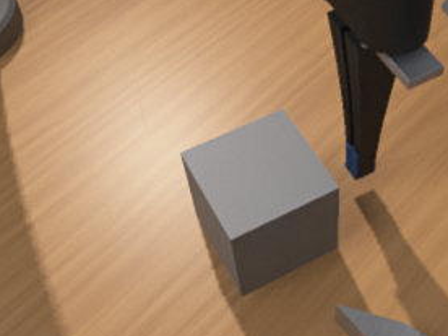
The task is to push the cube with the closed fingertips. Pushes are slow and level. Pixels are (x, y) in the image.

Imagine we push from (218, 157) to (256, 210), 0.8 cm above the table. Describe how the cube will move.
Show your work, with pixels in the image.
In the image, it goes mostly down.
The center of mass is at (262, 202). Projected to the push's height, it's at (265, 223).
The push's line passes through the center of mass.
Pushing down, through the center of mass, slides it with almost no turn.
Answer: It slides along with almost no turn.
